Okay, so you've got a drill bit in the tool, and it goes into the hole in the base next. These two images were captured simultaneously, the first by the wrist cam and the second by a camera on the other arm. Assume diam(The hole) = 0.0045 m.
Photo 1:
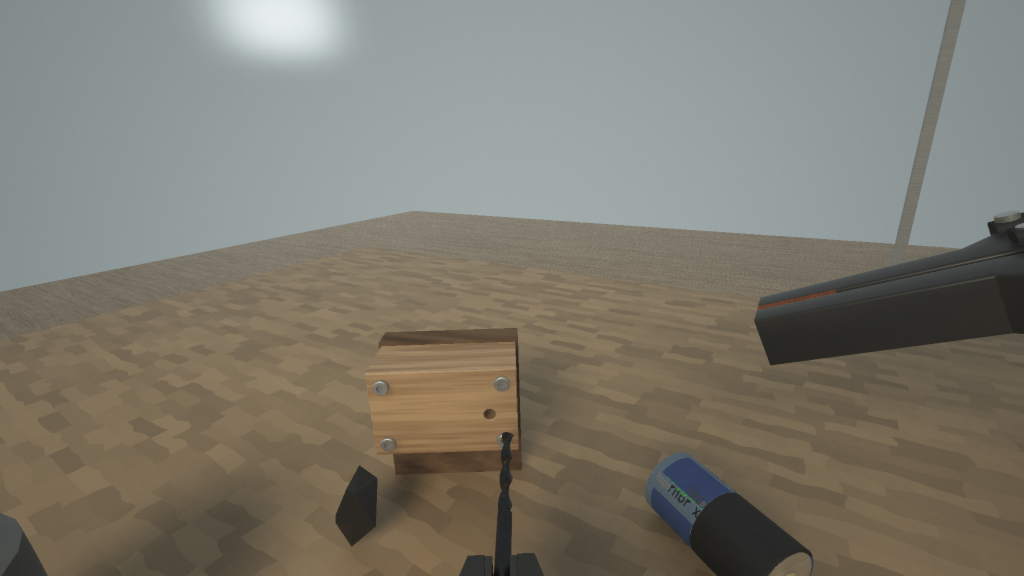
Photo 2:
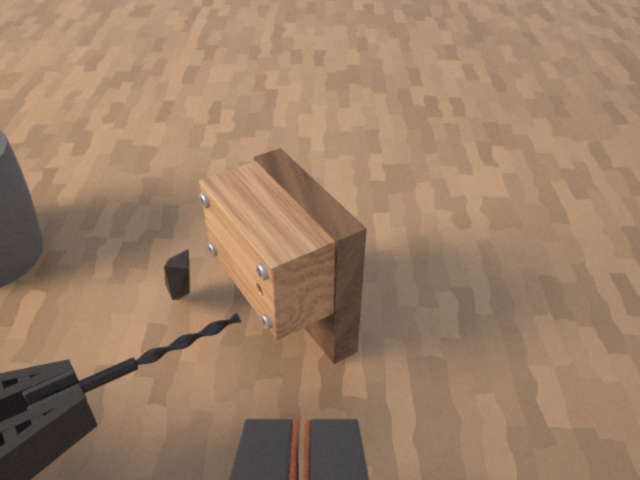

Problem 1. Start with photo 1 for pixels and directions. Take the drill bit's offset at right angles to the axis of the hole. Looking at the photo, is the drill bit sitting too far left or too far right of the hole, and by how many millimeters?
Too far right, 7 mm
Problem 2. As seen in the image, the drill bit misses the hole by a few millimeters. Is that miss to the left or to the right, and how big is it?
To the right, 7 mm
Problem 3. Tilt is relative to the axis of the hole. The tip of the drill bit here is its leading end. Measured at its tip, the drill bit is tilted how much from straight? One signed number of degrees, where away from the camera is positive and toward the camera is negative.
-2°
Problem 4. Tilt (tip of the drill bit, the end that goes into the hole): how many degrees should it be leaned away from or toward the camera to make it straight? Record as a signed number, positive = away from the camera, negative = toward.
2°
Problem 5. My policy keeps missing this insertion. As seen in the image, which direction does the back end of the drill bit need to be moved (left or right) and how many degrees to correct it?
Right, 2 degrees
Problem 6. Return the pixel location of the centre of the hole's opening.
(489, 414)
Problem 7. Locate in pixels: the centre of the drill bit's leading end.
(507, 434)
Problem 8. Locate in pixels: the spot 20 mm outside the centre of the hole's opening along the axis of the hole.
(488, 448)
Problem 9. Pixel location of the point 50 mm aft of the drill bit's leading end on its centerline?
(502, 559)
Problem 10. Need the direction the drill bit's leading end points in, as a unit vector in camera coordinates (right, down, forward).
[0.02, -0.33, 0.94]
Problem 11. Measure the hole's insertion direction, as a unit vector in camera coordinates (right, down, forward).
[-0.01, -0.31, 0.95]
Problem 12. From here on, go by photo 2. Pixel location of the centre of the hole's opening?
(259, 290)
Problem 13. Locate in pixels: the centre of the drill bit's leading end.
(238, 317)
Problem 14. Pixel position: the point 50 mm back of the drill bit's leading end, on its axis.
(89, 383)
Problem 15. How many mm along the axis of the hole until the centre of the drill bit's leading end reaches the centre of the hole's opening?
12 mm
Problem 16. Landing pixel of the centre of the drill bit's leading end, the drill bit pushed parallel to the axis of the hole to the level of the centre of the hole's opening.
(269, 303)
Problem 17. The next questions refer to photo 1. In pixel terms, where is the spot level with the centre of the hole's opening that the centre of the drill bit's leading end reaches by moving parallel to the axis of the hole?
(507, 415)
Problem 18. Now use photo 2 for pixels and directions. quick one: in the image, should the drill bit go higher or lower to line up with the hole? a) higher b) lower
a
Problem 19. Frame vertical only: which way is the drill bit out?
Toward the bottom
